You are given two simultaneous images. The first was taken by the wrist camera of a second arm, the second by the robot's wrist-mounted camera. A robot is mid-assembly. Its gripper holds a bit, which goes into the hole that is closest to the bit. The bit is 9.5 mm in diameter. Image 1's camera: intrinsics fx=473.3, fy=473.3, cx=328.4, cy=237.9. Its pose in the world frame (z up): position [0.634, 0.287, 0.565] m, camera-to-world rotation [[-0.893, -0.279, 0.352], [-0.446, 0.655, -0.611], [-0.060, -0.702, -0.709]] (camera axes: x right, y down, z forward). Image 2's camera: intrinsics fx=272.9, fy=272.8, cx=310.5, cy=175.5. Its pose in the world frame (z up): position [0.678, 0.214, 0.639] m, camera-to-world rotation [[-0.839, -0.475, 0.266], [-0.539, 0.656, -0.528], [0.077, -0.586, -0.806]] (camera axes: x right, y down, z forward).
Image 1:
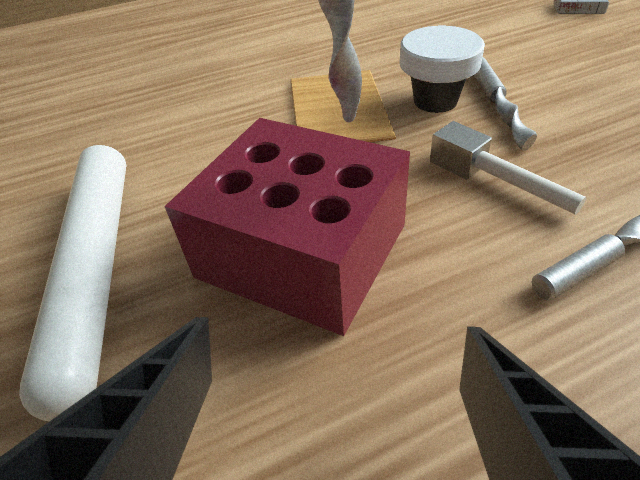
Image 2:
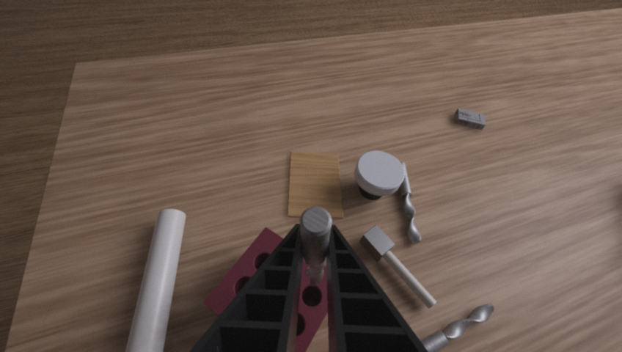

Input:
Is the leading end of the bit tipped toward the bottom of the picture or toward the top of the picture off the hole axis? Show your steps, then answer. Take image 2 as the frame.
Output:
Leading end at (314, 277)
50 mm back along its center line: (314, 250)
If it were straight, that would be at (324, 240)
The difference has a component of 9.3 px toward the bottom of the picture
At about 2.47 px/mm, that's 9.3 / 2.47 = 3.8 mm
Its upper end leans asin(3.8 / 50) = 4° that way, so its leading end points toward the top of the picture
Answer: Up
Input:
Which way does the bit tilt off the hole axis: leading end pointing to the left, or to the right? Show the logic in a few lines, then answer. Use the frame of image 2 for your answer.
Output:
Leading end at (314, 277)
50 mm back along its center line: (314, 250)
If it were straight, that would be at (324, 240)
The difference has a component of 10.2 px to the left
At about 2.57 px/mm, that's 10.2 / 2.57 = 4.0 mm
Its upper end leans asin(4.0 / 50) = 5° that way, so its leading end points to the right
Answer: Right
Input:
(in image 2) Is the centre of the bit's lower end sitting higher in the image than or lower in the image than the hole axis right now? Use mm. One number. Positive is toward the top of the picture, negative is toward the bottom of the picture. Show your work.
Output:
Leading end at (314, 277), hole at (311, 295)
Gap along the axis ≈ 20.3 mm
Pushed straight in, it lands at (311, 287)
Its miss has a component of 8.7 px toward the top of the picture
Scale that way ≈ 1.78 px/mm
Offset = 8.7 / 1.78 = 4.9 mm
Answer: 4.9
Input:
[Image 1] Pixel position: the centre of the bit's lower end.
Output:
(349, 113)
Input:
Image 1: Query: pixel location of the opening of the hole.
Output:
(353, 175)
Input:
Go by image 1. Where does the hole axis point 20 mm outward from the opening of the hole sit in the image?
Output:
(352, 122)
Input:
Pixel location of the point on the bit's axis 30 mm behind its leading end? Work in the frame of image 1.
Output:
(337, 15)
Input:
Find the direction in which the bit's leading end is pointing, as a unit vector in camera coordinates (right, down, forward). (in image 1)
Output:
[0.13, 0.64, 0.76]
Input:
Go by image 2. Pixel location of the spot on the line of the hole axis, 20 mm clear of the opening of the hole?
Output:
(314, 287)
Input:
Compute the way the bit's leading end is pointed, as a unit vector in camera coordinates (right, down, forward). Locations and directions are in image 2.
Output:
[0.00, 0.53, 0.85]
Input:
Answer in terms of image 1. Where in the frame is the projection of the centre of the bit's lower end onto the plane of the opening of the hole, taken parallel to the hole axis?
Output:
(351, 166)
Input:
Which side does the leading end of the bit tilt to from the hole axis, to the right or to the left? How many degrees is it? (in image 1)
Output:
Right, 4°
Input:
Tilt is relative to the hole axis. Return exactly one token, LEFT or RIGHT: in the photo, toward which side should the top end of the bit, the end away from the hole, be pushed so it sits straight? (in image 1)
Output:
RIGHT
